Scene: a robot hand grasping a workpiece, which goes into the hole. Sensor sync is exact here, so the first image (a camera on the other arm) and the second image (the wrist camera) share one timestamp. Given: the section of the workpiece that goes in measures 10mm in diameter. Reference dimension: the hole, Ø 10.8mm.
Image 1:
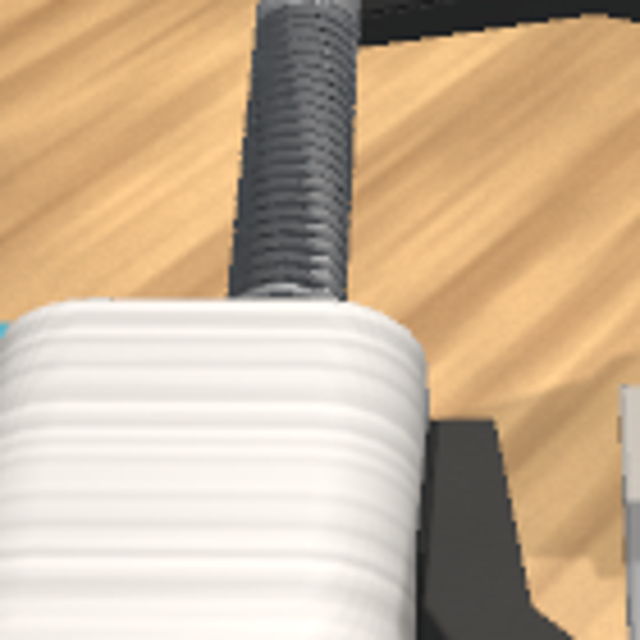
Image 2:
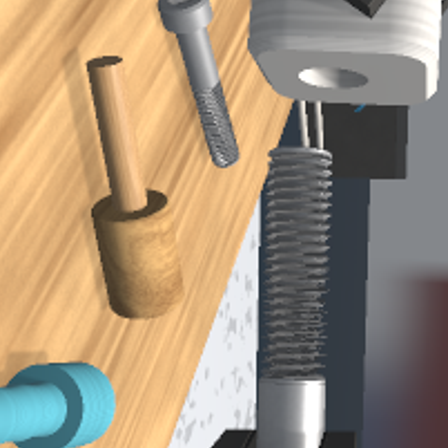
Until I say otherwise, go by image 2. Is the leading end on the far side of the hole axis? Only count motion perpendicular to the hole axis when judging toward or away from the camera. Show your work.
Image 2: leading end at [300, 152], hole at [333, 78]
Image 1: leading end at [284, 327], hole at [233, 422]
Let g be the gap along the axis, d the offset away from image 2's camera, and s the offset to the right in image 2
s ≈ -4.2 mm
In image 2 it looks 11.2 mm out along the axis: 0.96 g + 0.28 d = 11.2
In image 1 it looks 3.1 mm across the axis (right is positive): -0.96 d - 0.29 s = 3.1
Solving: g = 12.2 mm, d = -2.0 mm
So: no
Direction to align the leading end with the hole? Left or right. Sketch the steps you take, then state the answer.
Leading end at [300, 152], hole at [333, 78]
Gap along the axis ≈ 12.3 mm
Pushed straight in, it lands at [306, 72]
Its miss has a component of 27.8 px left
Scale that way ≈ 6.6 px/mm
Offset = 27.8 / 6.6 = 4.2 mm
So: right
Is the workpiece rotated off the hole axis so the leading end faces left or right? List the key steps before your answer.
Leading end at [300, 152]
30 mm back along its center line: [293, 355]
If it were straight, that would be at [285, 355]
The difference has a component of 7.5 px right
At about 6.86 px/mm, that's 7.5 / 6.86 = 1.1 mm
Its back end leans asin(1.1 / 30) = 2° that way, so its leading end points left
So: left
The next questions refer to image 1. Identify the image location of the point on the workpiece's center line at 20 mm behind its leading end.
[298, 145]
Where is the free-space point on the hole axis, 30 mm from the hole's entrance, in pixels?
[268, 137]
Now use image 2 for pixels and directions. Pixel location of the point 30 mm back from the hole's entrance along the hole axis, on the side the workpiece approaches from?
[320, 274]
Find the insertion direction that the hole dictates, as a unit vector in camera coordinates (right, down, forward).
[0.06, -0.99, 0.11]
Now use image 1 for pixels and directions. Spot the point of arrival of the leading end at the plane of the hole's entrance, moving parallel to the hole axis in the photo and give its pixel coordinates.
[271, 453]
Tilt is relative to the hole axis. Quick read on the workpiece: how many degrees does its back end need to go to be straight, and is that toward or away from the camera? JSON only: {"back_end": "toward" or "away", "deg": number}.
{"back_end": "away", "deg": 2}
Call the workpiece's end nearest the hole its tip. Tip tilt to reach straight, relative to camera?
2° toward the camera.
